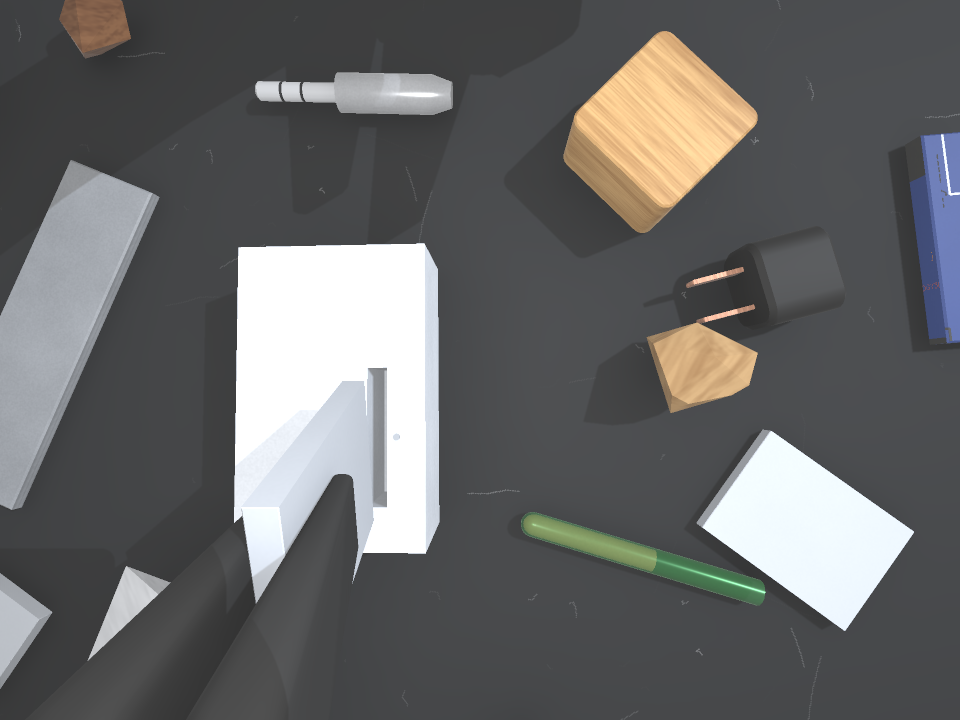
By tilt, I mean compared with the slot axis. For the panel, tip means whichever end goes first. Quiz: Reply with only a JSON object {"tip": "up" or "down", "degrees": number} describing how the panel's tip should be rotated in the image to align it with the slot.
{"tip": "down", "degrees": 19.5}
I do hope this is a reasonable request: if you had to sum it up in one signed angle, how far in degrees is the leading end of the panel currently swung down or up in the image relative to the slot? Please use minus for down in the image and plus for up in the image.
+19.5°
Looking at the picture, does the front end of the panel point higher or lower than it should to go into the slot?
higher
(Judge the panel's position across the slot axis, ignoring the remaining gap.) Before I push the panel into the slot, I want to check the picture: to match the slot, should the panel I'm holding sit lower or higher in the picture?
higher
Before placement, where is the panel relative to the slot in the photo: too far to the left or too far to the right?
It's too far to the left.
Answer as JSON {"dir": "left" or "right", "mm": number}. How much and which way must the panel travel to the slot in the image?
{"dir": "right", "mm": 1.0}
